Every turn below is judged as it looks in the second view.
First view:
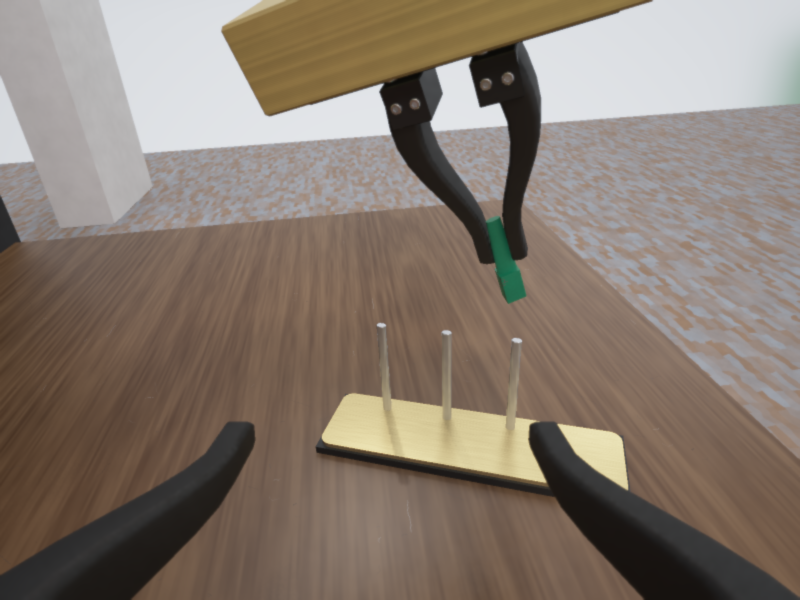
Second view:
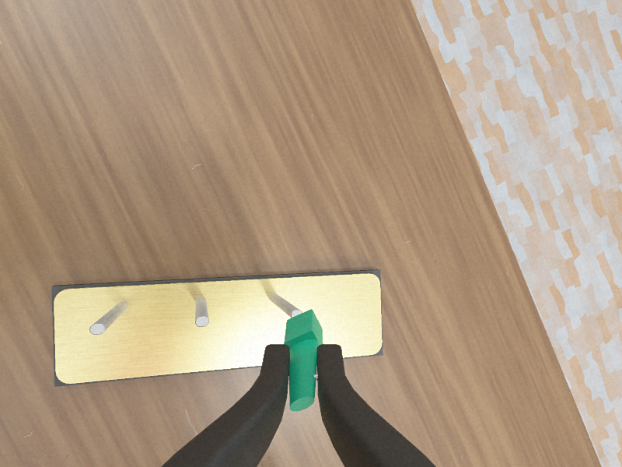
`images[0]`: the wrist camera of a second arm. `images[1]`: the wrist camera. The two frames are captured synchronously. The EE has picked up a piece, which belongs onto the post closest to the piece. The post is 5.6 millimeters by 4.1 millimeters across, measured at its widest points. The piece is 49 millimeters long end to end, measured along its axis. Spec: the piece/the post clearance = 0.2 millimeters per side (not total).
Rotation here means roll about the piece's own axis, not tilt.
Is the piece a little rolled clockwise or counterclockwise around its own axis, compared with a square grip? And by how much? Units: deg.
26° counterclockwise
